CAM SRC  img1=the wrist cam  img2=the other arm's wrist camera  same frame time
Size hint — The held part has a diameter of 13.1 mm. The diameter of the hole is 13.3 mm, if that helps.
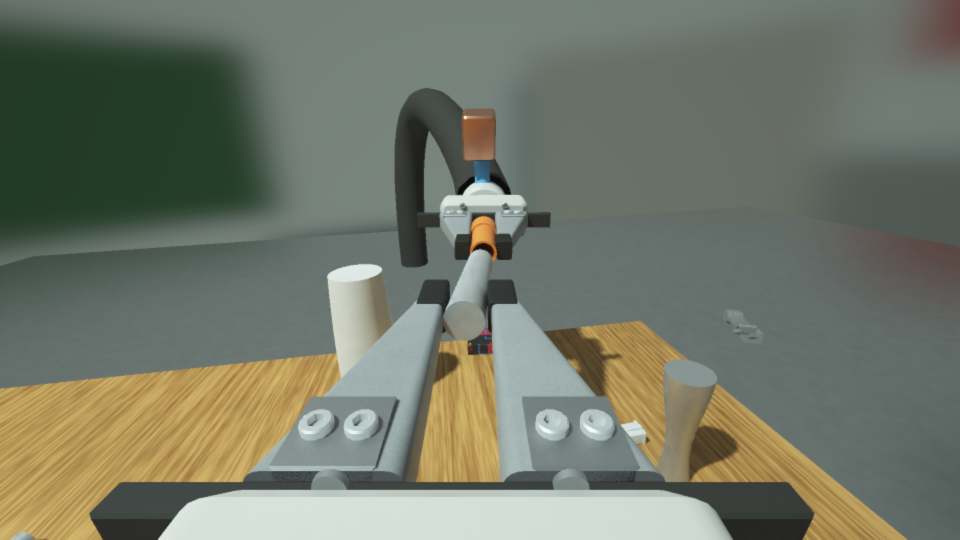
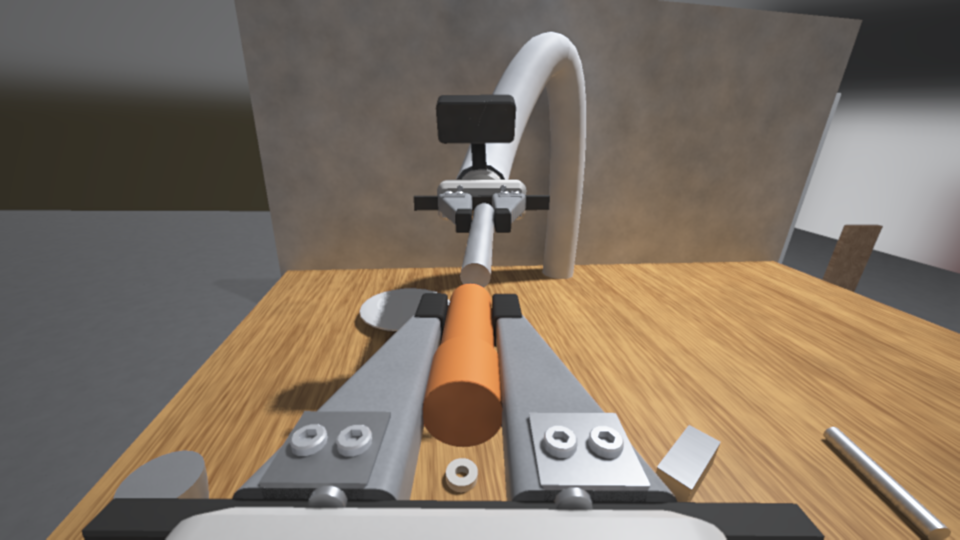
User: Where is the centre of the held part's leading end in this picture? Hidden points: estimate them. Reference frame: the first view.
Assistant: [480, 261]
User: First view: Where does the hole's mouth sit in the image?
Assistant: [483, 253]
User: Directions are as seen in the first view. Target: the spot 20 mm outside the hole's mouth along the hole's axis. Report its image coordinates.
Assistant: [483, 265]
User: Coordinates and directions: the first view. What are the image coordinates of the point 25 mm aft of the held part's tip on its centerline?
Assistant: [477, 273]
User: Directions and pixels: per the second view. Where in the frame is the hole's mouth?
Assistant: [470, 303]
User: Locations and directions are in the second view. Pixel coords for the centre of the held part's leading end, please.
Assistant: [475, 276]
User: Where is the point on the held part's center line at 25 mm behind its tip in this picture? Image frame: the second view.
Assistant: [478, 252]
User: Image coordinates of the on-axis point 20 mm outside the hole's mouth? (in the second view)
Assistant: [471, 283]
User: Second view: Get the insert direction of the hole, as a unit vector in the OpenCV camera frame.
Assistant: [-0.01, 0.34, -0.94]
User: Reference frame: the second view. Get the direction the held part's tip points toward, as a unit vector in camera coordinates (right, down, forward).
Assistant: [-0.05, 0.45, -0.89]
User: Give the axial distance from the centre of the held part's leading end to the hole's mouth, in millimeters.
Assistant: 21.6
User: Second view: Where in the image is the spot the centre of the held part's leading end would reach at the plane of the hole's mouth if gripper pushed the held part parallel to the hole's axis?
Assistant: [474, 297]
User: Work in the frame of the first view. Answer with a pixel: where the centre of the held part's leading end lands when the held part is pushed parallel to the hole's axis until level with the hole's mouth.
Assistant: [480, 249]
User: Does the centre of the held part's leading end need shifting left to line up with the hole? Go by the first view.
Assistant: No
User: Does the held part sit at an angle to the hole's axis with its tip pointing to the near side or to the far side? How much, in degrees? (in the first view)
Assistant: 6.7° to the far side
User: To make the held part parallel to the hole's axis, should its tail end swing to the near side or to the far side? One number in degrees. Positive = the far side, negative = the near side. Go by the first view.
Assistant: 6.7
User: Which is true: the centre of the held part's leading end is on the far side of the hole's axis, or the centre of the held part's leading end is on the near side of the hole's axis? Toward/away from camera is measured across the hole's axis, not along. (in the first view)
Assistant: Near side
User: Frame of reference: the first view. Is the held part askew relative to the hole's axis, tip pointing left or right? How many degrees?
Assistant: 2.9° right
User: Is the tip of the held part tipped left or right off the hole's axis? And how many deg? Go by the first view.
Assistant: 2.9° right
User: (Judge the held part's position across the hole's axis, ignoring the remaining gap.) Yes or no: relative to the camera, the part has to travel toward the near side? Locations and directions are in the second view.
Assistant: No
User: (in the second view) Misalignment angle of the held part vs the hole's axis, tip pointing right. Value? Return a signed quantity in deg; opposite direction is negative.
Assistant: -2.3
